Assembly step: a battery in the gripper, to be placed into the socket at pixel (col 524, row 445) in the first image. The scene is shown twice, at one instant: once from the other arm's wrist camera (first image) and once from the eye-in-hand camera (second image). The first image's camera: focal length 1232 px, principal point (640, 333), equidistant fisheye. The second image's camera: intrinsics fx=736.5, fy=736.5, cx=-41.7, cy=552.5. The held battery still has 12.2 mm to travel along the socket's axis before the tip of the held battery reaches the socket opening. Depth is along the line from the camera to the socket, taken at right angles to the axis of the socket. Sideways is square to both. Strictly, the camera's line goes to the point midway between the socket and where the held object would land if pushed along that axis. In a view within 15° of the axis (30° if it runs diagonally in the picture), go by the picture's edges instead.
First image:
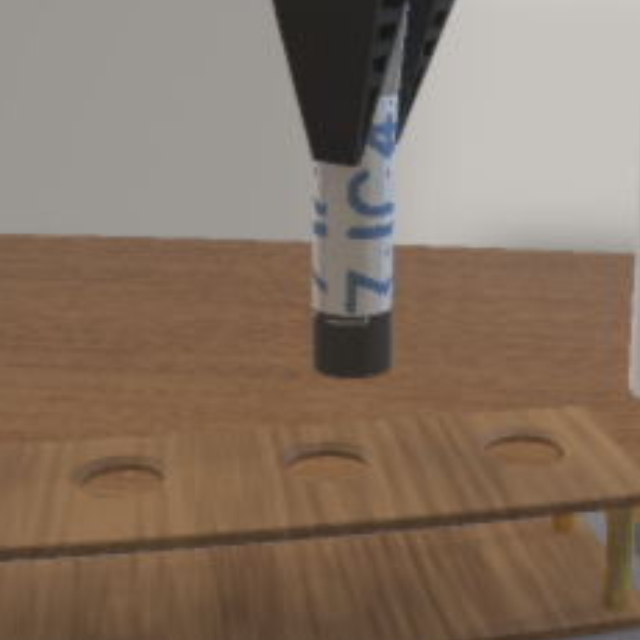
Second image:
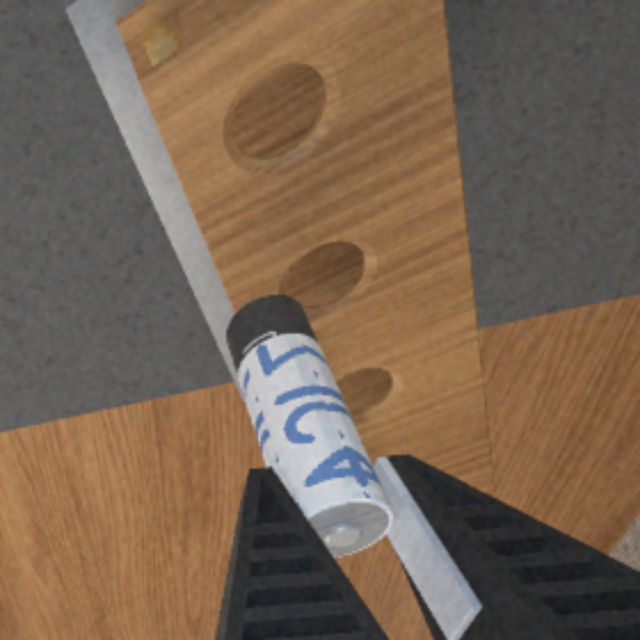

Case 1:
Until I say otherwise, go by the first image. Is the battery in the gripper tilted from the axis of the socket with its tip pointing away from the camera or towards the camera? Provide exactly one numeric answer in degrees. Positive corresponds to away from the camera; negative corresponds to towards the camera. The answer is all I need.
-2
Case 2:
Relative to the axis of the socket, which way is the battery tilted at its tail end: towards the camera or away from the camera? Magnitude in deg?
2° away
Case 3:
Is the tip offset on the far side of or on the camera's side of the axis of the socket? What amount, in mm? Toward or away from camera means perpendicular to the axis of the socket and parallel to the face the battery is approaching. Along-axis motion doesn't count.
7.0 mm to the far side
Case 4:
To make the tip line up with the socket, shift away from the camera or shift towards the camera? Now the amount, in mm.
7.0 mm towards
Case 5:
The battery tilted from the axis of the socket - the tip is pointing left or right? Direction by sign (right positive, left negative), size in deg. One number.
-1
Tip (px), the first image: (351, 368)
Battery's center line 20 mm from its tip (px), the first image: (352, 261)
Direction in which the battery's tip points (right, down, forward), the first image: [-0.07, 0.96, 0.27]
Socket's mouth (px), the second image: (280, 116)
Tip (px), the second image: (264, 326)
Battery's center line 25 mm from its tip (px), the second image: (298, 416)
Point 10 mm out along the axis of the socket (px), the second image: (298, 145)
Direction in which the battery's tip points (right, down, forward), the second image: [0.02, -0.80, 0.60]
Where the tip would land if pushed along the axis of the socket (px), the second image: (248, 288)
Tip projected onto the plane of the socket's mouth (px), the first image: (353, 429)
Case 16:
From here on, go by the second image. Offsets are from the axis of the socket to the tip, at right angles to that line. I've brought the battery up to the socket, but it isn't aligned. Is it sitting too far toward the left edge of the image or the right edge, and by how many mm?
The left edge, 16.7 mm
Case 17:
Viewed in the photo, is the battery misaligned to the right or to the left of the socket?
Left
